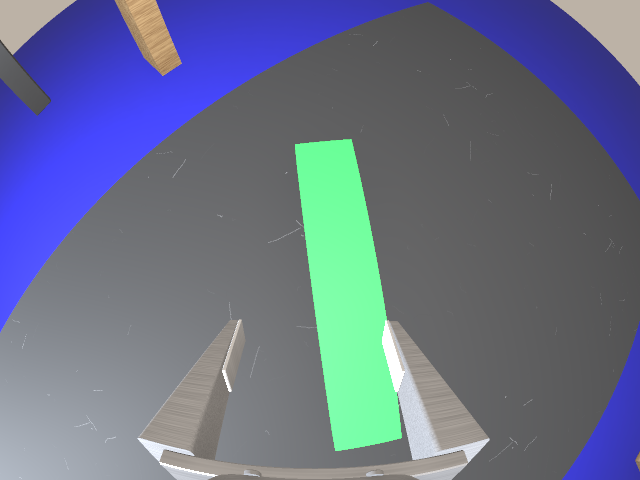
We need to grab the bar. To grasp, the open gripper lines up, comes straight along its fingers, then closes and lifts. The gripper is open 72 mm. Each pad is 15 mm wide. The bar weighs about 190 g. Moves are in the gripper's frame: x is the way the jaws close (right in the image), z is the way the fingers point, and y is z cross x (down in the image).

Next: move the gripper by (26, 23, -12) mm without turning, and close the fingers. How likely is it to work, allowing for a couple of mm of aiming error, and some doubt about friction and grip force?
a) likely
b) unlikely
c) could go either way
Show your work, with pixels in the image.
Open fingertips: (294, 378) and (426, 372)
Their height above the table: 34 mm
Way in: clear.
Between the pads: nothing. They close 1 mm short of it.
Answer: b

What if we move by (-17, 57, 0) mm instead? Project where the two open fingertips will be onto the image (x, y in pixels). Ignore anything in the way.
(231, 392) and (342, 396)
